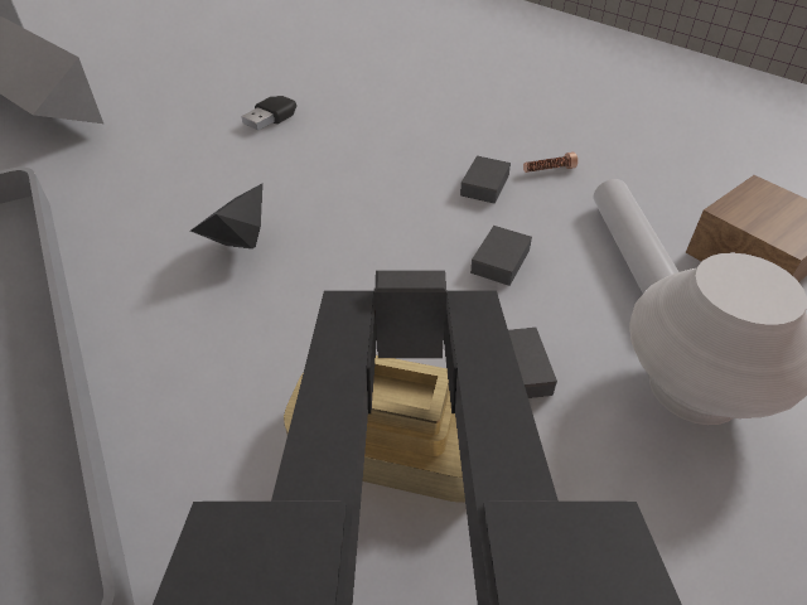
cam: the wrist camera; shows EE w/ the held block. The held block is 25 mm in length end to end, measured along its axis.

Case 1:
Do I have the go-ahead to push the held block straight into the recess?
Not yet. Roll the held block 14° clockwise, as seen from its back end. Move the held block 3.5 mm to the left. Then push it straight in.
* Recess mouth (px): x=396, y=385
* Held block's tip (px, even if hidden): x=409, y=349
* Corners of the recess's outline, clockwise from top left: x=366, y=362, x=438, y=376, x=429, y=409, x=354, y=394
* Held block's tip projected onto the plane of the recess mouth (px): x=409, y=383
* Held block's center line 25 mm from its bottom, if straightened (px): x=410, y=279
